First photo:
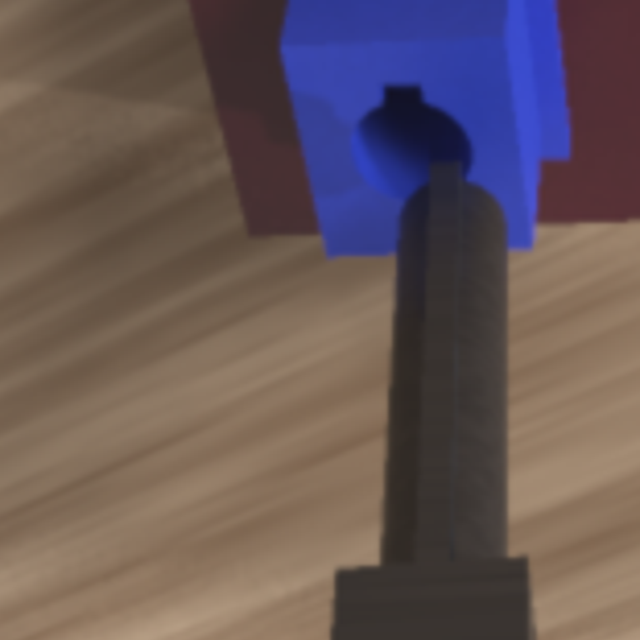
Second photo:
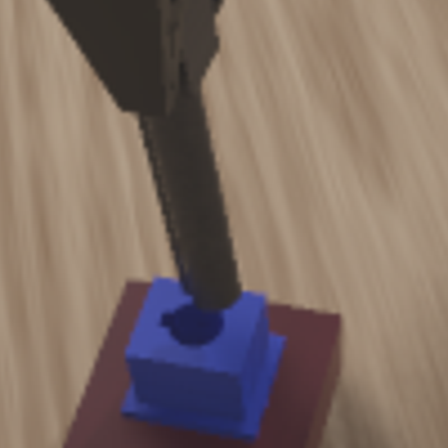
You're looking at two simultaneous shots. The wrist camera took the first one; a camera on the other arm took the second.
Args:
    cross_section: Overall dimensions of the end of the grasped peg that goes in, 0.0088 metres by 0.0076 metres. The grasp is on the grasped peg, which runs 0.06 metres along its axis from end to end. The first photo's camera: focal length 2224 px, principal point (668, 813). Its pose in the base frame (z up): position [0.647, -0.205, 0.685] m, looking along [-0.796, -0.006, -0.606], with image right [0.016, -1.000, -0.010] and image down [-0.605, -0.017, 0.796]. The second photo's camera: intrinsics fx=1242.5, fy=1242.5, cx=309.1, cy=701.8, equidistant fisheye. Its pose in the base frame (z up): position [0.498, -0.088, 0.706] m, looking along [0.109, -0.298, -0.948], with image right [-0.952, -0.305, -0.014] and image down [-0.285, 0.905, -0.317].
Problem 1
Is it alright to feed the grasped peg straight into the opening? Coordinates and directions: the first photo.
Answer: No. Swing the grasped peg's rear end 2.5° left and 6.3° to the far side, pivoting on its tip. Shift the grasped peg 3 mm left and 2 mm to the near side. Then slide it straight in.
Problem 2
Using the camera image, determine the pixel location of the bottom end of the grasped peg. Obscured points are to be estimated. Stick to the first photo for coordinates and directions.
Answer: (453, 223)
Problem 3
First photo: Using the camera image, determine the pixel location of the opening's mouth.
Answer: (411, 152)
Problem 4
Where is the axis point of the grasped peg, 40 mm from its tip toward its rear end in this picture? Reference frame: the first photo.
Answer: (443, 603)
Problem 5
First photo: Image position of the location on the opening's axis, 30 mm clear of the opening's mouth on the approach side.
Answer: (373, 449)
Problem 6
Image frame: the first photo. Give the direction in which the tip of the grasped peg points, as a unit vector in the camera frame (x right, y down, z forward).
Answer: [-0.05, -0.73, 0.68]
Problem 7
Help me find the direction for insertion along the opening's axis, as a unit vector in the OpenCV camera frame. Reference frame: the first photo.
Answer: [0.01, -0.80, 0.61]
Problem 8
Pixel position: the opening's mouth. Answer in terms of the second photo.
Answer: (195, 323)
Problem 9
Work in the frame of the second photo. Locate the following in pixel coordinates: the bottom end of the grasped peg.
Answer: (217, 295)
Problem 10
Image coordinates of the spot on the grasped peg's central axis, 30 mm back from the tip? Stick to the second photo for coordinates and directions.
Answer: (182, 144)
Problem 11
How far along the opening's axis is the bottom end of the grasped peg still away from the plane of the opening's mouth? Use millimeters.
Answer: 4 mm
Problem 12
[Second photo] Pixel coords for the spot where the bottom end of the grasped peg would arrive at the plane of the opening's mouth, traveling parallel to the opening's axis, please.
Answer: (219, 312)
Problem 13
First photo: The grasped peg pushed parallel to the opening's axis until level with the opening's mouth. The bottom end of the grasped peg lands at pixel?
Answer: (457, 184)
